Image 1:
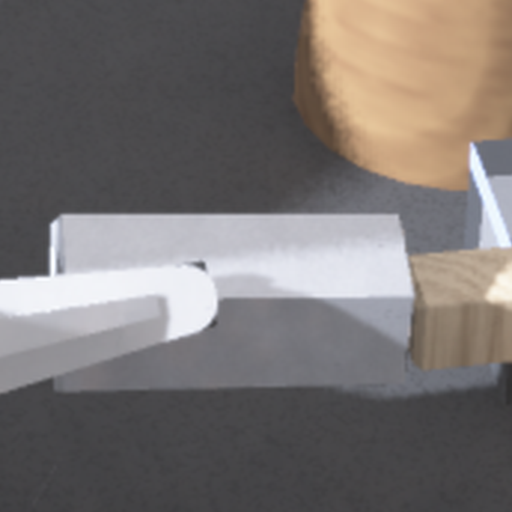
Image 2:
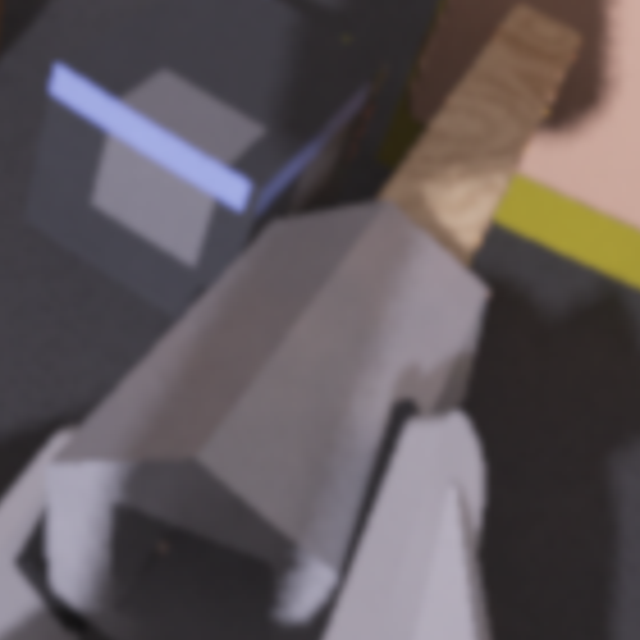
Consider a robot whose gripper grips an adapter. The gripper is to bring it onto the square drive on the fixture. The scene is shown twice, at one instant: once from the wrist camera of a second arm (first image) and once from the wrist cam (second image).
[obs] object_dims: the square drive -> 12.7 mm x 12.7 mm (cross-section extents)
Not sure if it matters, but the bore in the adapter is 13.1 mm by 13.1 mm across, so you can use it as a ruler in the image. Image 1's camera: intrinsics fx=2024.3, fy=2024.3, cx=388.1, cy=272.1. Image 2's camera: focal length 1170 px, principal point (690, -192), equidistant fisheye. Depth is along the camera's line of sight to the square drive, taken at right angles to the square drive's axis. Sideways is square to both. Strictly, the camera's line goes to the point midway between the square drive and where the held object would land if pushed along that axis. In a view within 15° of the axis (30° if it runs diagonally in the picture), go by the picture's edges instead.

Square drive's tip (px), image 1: (406, 313)
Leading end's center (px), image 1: (390, 301)
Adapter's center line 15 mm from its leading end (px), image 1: (290, 302)
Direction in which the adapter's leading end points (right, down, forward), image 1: [0.97, -0.01, 0.25]
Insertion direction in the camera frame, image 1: [0.98, -0.09, 0.19]
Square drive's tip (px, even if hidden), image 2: (378, 311)
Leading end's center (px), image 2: (369, 307)
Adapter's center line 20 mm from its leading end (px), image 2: (308, 403)
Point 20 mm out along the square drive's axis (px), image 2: (313, 419)
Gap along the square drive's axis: 2.3 mm
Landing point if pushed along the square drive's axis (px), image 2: (376, 296)
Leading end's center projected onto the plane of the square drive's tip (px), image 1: (405, 300)

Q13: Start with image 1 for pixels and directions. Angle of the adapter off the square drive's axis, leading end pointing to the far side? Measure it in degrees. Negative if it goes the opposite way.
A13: 4

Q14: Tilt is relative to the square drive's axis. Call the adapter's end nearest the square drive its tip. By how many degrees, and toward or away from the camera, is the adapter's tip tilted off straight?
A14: 4 degrees, away from the camera.

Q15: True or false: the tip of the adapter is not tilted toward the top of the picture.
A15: True

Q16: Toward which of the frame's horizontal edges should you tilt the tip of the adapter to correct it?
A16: Toward the top edge

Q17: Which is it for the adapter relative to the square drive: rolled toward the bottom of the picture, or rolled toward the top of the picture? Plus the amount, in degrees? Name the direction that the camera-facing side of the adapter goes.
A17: 11° up

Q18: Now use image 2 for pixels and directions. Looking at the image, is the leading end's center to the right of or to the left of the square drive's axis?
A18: Left

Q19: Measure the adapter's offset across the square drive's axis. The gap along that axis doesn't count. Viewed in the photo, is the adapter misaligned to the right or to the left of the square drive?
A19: Left
